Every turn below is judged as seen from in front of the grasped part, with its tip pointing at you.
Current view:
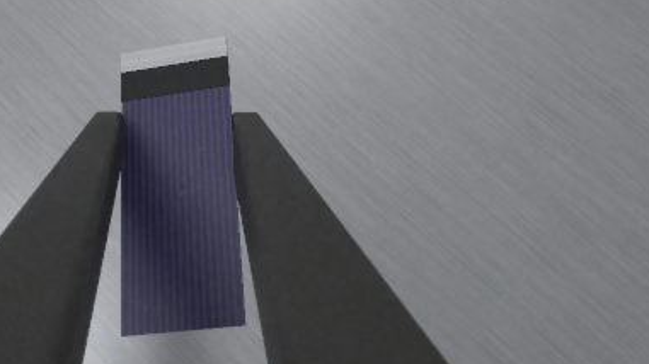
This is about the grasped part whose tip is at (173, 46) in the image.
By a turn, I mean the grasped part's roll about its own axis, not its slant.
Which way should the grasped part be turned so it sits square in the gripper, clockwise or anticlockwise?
Anticlockwise
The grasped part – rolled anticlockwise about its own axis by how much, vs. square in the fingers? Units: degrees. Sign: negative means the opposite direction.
-18
